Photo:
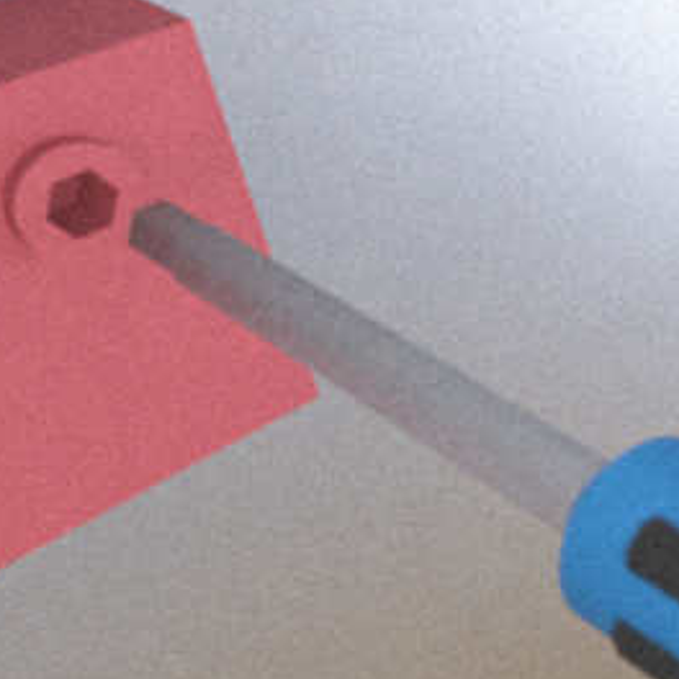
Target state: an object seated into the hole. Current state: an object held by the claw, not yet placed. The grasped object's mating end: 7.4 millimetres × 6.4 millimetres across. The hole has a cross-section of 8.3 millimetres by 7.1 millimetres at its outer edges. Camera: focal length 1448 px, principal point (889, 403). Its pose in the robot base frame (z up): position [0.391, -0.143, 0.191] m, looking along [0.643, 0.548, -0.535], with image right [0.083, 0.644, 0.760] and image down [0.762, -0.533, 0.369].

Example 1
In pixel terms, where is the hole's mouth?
(82, 204)

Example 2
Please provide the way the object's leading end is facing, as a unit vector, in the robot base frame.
[0.00, 0.00, -1.00]

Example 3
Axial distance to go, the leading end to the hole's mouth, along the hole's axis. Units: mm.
5.4 mm

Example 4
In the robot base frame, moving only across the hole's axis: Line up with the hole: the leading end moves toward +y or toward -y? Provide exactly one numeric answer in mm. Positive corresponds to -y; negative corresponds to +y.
4.4

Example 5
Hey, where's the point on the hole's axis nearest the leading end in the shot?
(105, 219)

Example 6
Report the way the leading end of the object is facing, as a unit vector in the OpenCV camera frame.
[-0.76, -0.37, 0.53]

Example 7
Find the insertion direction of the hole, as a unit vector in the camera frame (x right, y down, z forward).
[-0.76, -0.37, 0.54]

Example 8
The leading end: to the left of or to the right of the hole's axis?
Right

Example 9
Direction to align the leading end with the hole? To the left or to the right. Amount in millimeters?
4.8 mm left

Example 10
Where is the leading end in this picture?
(156, 228)

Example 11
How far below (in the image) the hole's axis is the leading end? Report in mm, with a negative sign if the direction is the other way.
3.1
